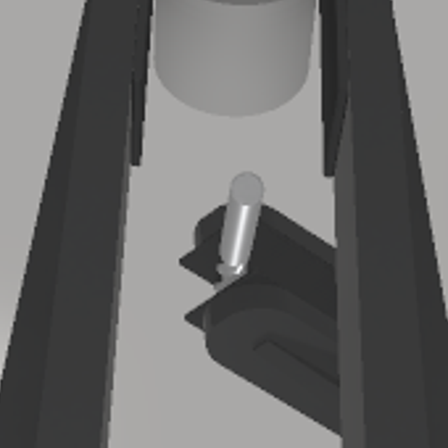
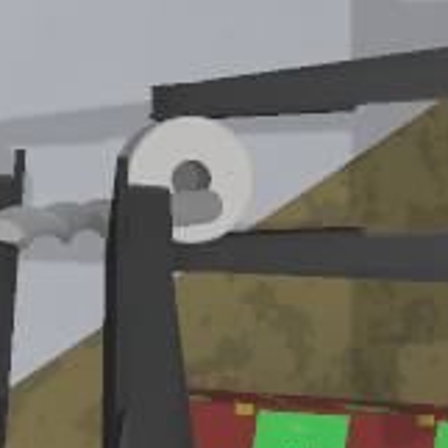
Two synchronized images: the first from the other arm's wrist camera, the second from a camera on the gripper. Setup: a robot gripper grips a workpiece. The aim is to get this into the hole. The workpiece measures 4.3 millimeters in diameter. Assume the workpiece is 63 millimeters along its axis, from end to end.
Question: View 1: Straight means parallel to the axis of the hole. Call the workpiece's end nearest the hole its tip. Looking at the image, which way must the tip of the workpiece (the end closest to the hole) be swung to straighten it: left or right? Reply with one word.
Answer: left

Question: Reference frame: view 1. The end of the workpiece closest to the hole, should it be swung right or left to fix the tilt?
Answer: It should be swung left.

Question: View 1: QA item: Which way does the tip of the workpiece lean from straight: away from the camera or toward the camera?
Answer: The tip leans 24° toward the camera.

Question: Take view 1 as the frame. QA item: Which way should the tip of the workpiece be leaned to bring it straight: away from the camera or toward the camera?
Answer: The tip should be leaned 24° away from the camera.

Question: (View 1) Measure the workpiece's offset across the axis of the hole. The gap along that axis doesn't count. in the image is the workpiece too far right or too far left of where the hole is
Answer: too far right

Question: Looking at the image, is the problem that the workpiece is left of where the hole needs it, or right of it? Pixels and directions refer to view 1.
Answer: It's right of it.

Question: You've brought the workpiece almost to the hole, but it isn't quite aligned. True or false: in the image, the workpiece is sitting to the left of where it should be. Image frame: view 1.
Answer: False
